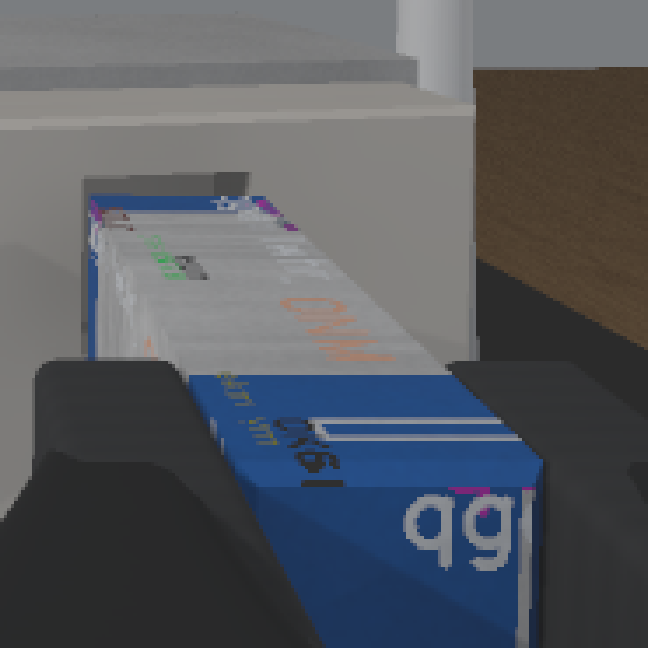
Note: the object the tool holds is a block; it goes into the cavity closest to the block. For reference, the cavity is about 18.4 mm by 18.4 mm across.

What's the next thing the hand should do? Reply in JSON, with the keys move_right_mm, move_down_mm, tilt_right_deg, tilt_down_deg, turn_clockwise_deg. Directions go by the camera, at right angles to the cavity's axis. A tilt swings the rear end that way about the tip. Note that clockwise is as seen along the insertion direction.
{"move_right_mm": 0.9, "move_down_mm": -0.3, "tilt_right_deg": 10, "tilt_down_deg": 0, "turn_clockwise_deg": 0}
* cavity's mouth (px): (165, 262)
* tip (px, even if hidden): (172, 278)
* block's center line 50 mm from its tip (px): (341, 543)
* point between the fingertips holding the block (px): (304, 487)
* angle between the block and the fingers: 0°
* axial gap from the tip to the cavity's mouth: 4.1 mm
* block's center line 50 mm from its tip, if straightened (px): (477, 533)
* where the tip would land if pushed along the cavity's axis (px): (157, 265)
